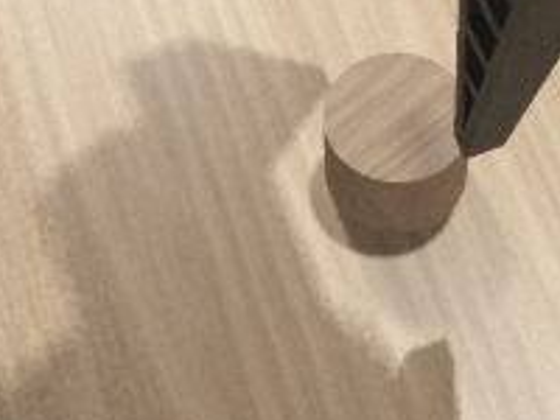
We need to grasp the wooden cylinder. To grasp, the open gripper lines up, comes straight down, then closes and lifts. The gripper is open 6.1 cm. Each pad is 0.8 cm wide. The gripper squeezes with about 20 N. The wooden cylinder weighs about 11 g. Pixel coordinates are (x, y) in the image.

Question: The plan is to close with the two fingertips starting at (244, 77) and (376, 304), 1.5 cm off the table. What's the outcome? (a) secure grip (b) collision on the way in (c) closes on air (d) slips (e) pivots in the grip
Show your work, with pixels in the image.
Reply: Way in: clear.
Between the pads: nothing. They close 0.3 cm to the side of it.
Answer: c
